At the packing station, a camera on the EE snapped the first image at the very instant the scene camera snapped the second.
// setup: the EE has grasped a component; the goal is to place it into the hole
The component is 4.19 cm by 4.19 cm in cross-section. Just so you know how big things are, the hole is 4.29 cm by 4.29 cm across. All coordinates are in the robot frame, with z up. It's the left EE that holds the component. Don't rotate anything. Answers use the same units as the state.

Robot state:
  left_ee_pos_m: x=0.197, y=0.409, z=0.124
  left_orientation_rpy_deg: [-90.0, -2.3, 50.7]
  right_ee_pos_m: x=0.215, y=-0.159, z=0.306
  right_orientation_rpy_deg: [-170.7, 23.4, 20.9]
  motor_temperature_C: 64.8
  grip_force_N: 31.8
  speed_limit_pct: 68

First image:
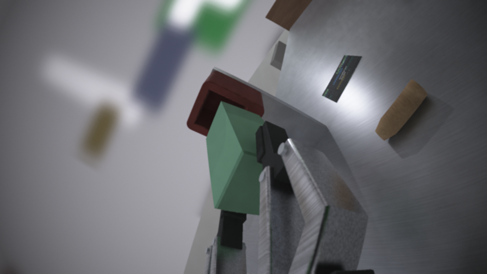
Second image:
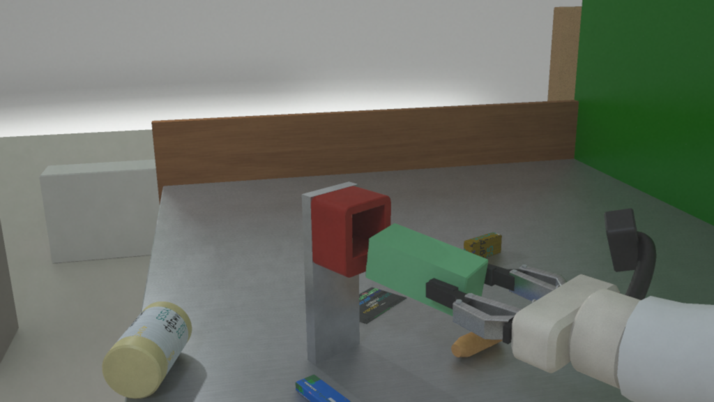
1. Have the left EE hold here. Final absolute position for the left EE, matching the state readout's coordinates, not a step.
x=0.197, y=0.409, z=0.124
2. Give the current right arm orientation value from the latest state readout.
[-170.7, 23.4, 20.9]
